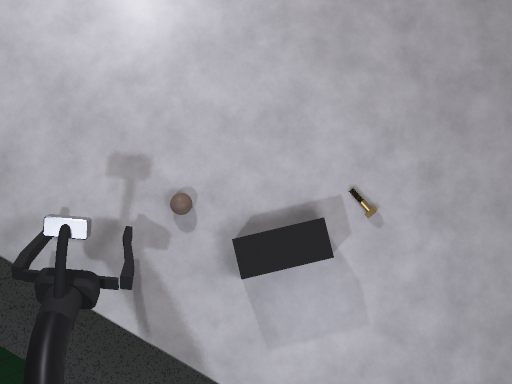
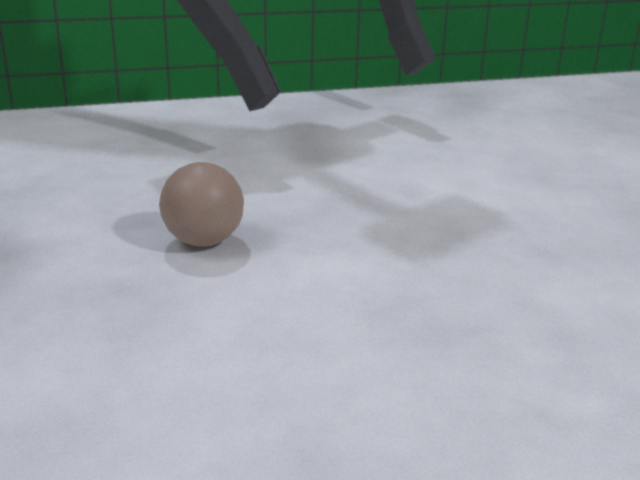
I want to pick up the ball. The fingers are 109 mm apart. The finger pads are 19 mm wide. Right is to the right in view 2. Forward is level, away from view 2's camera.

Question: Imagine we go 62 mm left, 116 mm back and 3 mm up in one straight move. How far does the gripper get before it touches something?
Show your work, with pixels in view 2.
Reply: Path of the gripper's tip: [349, 83] to [211, 147]
Height above the table: 36 mm to 39 mm
Nothing is in the way.
Answer: All the way
